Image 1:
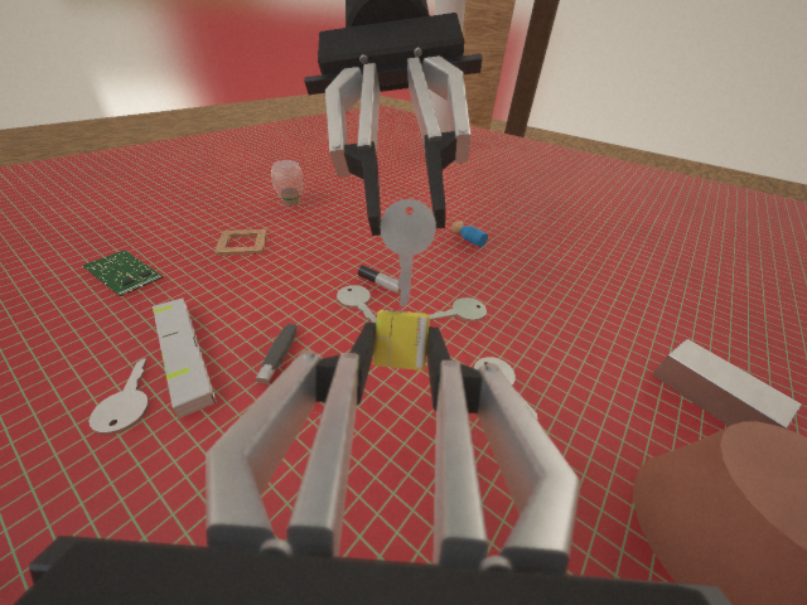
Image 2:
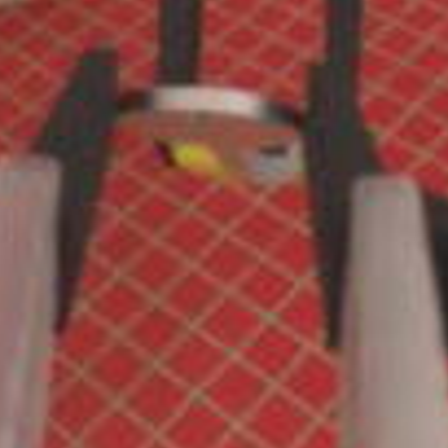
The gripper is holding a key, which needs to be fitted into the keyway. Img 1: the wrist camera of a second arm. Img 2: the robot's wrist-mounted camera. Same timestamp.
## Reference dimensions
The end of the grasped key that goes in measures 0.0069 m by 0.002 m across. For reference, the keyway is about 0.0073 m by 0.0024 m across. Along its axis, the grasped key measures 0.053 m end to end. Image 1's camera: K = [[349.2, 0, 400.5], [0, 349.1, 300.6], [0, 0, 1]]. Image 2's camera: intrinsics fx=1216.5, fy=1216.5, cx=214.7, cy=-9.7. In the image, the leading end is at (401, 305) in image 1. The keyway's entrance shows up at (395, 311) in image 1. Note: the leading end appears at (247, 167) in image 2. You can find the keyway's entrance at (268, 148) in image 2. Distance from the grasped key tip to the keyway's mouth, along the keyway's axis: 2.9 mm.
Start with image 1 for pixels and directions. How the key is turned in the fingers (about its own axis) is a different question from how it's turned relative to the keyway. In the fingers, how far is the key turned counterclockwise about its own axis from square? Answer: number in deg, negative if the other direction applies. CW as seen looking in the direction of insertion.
-2
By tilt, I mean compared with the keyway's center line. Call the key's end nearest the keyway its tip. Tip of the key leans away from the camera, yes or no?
Yes
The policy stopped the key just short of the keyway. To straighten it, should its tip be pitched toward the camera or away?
Its tip should be pitched toward the camera.
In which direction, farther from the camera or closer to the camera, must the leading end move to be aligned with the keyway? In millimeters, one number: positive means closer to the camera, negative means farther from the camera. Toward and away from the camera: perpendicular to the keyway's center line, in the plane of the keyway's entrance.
4
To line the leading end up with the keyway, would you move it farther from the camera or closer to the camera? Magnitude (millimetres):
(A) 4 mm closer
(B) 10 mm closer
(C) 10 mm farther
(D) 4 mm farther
A
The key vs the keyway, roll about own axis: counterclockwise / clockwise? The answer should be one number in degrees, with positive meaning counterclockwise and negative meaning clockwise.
1
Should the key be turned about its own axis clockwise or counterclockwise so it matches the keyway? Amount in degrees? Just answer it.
1° clockwise
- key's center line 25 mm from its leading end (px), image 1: (405, 256)
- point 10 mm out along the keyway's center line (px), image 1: (396, 291)
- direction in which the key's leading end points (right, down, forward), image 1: [-0.08, 0.99, 0.13]
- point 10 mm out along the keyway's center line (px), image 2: (260, 143)
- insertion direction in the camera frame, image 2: [0.18, 0.21, 0.96]
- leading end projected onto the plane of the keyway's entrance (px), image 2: (250, 169)
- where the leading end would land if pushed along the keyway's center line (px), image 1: (401, 311)
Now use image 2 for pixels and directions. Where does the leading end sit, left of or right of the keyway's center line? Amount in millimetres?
3 mm left
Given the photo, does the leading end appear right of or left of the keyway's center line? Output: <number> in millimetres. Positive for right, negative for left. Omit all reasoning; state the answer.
-3
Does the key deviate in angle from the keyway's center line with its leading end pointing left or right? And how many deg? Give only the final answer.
1° left
